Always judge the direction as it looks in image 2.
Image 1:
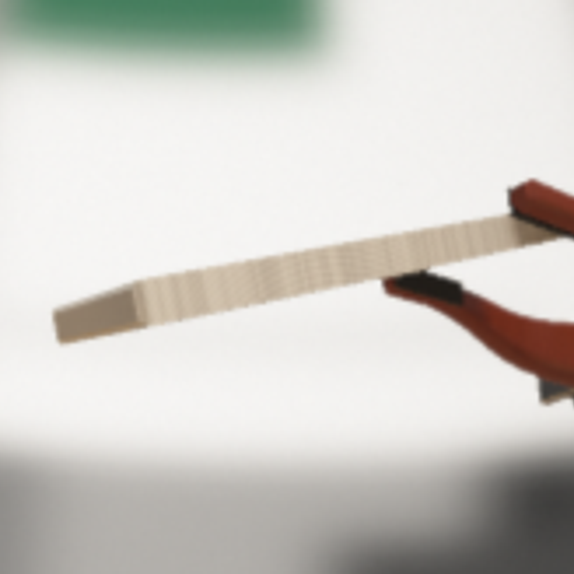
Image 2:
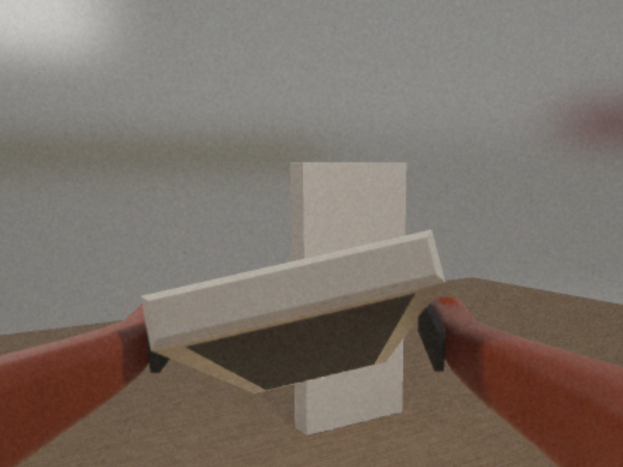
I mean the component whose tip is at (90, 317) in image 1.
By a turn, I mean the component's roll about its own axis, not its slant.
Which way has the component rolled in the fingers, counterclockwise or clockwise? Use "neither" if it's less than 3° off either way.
Counterclockwise
